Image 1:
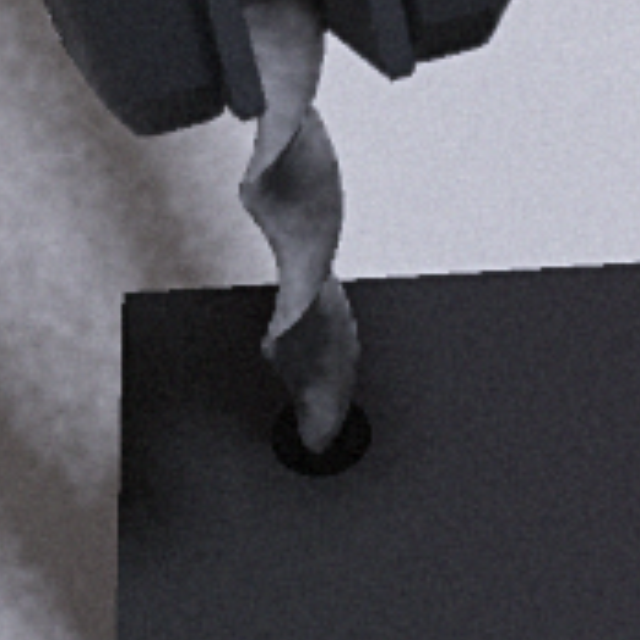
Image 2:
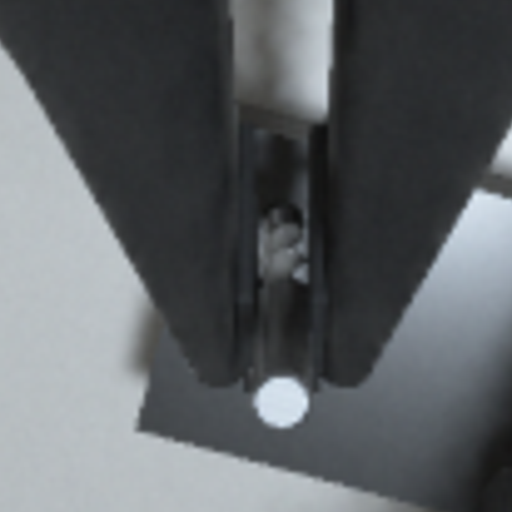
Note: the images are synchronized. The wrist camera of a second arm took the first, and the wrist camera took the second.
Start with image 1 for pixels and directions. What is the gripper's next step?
It's lined up and straight, so guide it straight in.
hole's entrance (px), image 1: (320, 434)
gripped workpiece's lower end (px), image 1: (317, 414)
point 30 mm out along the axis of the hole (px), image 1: (273, 45)
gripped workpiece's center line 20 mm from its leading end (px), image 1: (287, 166)
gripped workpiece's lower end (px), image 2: (282, 223)
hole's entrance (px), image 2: (282, 222)
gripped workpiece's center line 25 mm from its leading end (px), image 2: (282, 273)
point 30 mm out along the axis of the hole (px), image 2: (282, 283)
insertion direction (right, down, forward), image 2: [0.00, -0.24, 0.97]
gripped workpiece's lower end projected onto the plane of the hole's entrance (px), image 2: (282, 221)
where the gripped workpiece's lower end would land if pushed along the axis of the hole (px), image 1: (319, 432)
